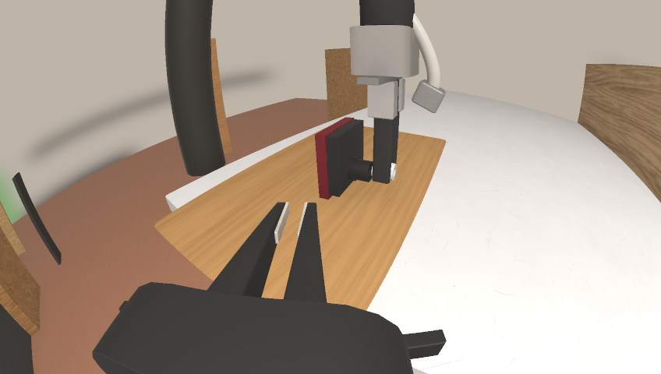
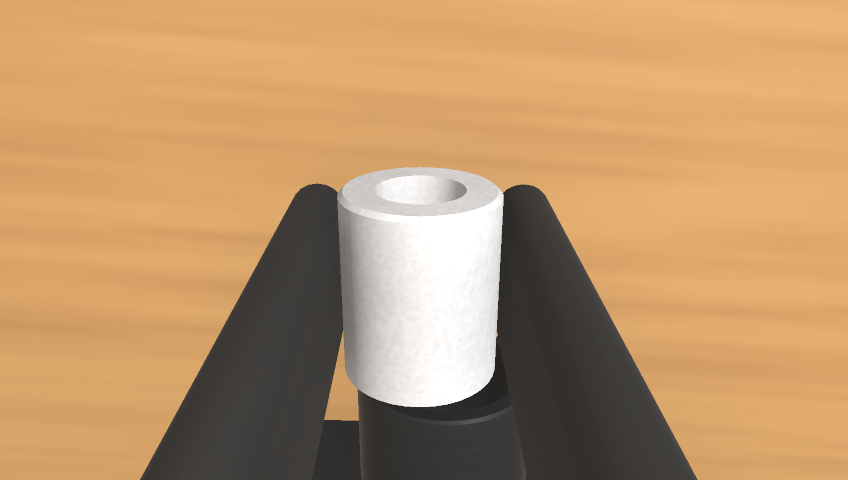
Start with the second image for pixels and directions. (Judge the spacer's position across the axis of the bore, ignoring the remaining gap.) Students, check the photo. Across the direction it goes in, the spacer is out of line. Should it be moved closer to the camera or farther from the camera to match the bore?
Farther
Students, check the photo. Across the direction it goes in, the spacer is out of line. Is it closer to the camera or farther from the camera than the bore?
Closer
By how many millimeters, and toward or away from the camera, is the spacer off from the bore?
3.2 mm toward the camera.
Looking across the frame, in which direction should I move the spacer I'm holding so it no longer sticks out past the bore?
To the right.
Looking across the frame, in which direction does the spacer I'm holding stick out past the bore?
To the left.
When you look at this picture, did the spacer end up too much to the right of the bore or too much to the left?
left
